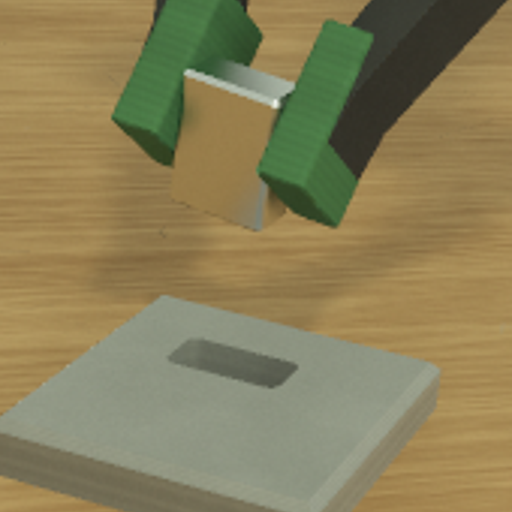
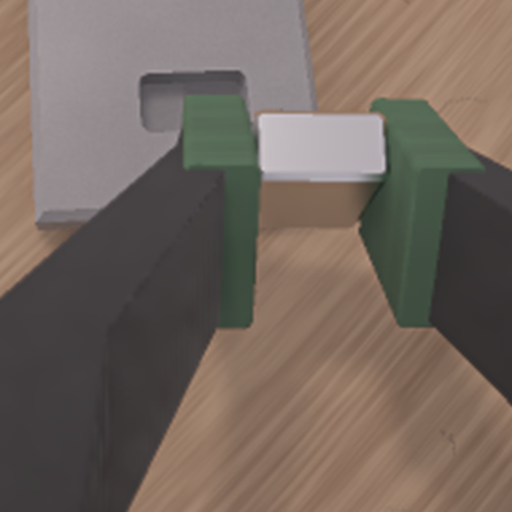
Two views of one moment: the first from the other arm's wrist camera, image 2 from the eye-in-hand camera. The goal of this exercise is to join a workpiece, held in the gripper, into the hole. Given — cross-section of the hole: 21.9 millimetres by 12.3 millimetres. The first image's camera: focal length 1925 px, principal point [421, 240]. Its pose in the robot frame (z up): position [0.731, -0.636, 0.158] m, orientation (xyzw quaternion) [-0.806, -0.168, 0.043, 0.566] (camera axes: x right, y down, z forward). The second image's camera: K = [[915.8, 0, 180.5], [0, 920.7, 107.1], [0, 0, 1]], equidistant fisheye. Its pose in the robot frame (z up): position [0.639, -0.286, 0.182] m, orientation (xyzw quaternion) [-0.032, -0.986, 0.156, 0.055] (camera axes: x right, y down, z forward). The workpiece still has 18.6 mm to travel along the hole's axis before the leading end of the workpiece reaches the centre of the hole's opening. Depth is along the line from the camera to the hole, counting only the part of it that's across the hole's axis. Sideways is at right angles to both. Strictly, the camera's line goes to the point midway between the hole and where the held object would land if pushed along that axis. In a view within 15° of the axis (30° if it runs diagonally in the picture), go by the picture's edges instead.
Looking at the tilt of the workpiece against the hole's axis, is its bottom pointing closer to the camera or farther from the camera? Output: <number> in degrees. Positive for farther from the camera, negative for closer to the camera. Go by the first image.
7

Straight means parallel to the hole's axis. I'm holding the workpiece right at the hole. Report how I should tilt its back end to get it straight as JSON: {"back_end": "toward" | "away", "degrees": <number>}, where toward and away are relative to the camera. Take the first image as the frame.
{"back_end": "away", "degrees": 7}

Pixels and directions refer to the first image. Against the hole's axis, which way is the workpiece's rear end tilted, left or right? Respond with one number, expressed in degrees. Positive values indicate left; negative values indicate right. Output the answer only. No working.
-2

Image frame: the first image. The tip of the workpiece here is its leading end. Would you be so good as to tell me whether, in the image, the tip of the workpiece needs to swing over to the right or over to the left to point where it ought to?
It needs to swing 2° over to the right.

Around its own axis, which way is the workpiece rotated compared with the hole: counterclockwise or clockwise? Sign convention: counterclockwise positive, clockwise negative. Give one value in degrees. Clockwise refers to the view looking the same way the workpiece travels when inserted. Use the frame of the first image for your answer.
-6

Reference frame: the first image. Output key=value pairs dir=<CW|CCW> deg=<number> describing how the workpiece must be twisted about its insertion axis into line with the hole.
dir=CCW deg=6

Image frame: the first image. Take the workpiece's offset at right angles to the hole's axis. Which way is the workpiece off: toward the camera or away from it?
Away from the camera, 28 mm.

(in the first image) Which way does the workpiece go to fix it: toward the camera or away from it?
Toward the camera, 28 mm.
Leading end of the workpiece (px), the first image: [227, 208]
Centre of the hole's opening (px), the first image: [232, 362]
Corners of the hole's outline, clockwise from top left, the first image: [162, 360], [191, 336], [301, 364], [275, 390]
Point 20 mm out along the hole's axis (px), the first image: [242, 259]
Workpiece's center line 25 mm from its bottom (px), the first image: [243, 88]
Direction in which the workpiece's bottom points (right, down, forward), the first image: [-0.16, 0.87, 0.46]
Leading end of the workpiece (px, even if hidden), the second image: [297, 199]
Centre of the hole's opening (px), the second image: [194, 100]
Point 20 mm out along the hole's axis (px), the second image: [207, 64]
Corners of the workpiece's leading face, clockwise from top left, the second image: [244, 173], [348, 175], [351, 224], [245, 223]
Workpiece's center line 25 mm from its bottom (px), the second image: [319, 148]
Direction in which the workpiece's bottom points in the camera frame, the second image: [-0.01, 0.39, 0.92]
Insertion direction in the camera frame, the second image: [-0.10, 0.31, 0.95]
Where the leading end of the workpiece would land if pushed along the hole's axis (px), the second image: [276, 220]
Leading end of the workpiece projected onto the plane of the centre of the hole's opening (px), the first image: [219, 298]

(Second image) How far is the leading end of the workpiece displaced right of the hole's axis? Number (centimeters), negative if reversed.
2.6
